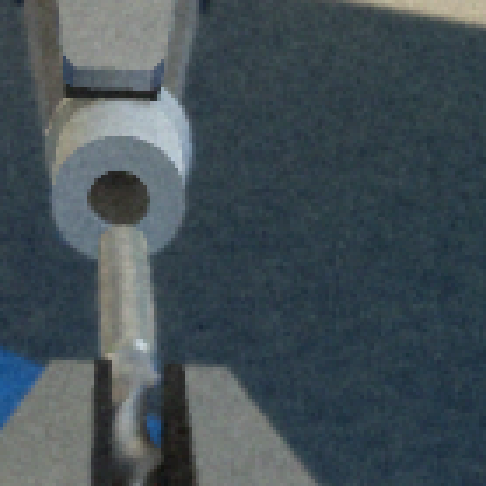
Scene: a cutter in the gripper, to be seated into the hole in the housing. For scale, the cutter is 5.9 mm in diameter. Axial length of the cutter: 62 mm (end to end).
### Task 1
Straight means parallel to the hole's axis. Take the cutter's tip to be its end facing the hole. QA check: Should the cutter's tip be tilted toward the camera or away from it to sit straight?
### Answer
The tip should be tilted 4° away from the camera.

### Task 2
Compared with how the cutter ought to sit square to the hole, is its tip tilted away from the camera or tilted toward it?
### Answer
Toward it

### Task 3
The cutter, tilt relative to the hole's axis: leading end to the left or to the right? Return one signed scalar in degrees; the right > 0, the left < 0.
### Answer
-1

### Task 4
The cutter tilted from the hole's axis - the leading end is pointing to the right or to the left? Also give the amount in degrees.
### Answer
left, 1°

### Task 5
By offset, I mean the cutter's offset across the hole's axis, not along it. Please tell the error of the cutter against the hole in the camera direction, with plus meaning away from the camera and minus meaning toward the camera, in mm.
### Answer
-2.8 mm
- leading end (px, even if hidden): x=122, y=245
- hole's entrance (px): x=118, y=200
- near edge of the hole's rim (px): x=118, y=170
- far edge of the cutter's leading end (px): x=122, y=263
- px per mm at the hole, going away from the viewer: 7.3
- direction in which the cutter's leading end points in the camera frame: [0.00, -0.57, 0.82]
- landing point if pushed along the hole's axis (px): x=122, y=180
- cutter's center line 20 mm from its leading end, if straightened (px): x=122, y=318
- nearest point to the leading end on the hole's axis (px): x=118, y=267
